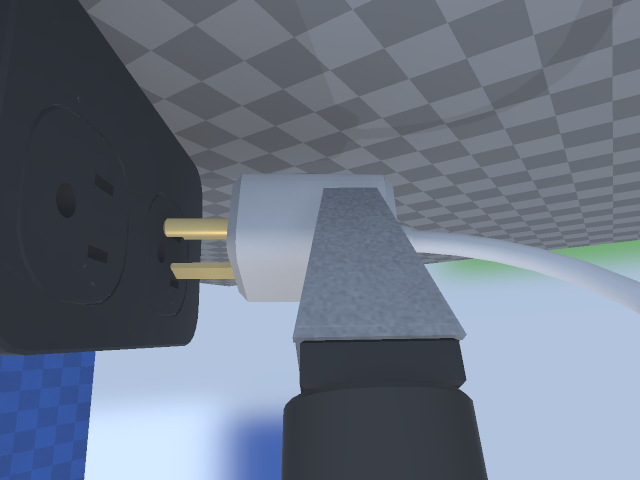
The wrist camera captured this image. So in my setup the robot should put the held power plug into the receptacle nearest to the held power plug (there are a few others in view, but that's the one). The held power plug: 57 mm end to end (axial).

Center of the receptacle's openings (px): (169,256)
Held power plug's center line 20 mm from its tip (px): (249,240)
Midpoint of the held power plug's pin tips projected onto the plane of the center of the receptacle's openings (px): (170,240)

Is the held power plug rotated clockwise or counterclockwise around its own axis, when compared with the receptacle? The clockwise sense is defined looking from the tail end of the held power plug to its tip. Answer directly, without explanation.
Clockwise

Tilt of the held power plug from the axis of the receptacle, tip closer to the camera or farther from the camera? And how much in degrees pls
1 degree closer

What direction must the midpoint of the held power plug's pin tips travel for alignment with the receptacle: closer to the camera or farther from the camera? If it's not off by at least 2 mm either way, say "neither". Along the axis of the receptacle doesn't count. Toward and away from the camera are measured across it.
neither

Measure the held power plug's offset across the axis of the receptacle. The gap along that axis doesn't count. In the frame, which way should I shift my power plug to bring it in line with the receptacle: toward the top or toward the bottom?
bottom

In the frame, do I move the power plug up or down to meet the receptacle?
down

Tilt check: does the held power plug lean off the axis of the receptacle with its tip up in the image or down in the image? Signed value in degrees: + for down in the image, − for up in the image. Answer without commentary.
-1
